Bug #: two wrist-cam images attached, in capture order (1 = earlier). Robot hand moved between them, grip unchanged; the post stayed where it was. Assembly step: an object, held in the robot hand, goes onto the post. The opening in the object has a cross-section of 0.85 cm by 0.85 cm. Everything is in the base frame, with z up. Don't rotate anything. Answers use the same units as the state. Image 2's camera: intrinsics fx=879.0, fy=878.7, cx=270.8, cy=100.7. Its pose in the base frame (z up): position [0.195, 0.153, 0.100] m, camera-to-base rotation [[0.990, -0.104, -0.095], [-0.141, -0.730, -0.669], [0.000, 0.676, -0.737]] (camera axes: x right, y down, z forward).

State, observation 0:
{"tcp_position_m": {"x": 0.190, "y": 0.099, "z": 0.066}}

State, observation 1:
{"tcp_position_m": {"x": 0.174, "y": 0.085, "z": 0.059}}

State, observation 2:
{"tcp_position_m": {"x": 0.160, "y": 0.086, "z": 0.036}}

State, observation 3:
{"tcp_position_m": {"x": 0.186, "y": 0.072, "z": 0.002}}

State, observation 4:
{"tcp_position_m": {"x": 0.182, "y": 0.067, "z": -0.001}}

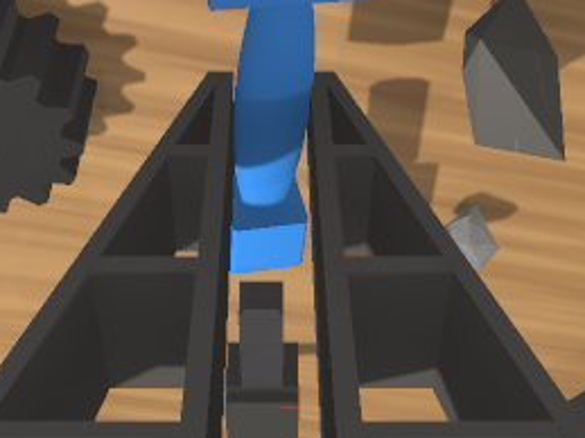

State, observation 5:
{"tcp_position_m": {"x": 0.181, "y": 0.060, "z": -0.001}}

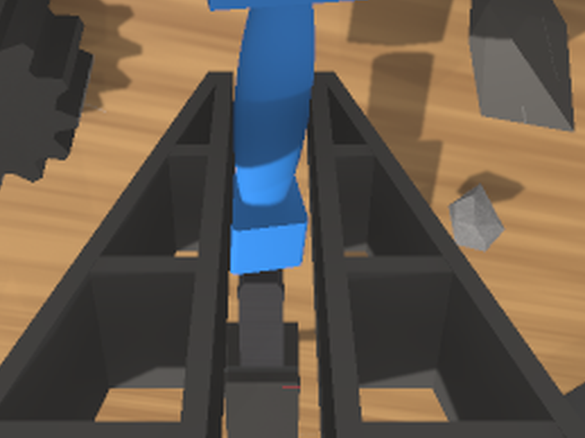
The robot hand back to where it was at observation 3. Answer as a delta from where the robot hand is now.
{"x": 0.005, "y": 0.012, "z": 0.003}

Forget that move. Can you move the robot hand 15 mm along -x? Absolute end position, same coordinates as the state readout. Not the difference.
{"x": 0.166, "y": 0.060, "z": -0.001}
